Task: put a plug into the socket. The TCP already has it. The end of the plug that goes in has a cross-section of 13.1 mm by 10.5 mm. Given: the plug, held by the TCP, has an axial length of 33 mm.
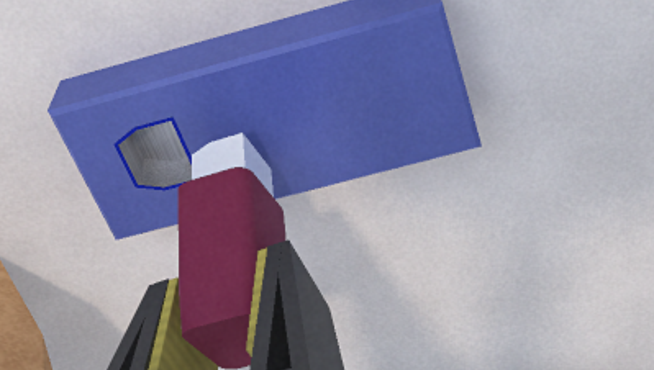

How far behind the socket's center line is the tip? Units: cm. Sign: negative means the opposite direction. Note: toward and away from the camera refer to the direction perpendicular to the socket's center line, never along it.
-0.6
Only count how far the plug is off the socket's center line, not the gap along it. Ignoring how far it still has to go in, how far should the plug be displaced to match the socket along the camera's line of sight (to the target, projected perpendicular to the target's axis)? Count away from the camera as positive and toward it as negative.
+6 mm
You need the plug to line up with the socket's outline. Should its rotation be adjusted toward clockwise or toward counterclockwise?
It should be adjusted toward clockwise.
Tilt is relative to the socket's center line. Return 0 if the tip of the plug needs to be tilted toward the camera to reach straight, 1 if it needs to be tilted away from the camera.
1
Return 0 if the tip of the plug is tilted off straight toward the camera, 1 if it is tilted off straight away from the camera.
0
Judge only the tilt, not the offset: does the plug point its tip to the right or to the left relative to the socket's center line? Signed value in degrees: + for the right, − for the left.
-9
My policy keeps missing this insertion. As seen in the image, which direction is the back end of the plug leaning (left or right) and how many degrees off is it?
Right, 9 degrees
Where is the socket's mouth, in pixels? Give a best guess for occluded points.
(156, 157)
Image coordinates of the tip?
(229, 158)
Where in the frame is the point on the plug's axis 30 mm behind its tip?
(238, 321)
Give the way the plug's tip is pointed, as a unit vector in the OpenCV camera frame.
[-0.12, -0.74, 0.67]
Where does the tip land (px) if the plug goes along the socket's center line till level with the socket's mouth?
(231, 142)
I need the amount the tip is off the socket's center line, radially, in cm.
1.4 cm
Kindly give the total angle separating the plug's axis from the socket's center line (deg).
21 degrees
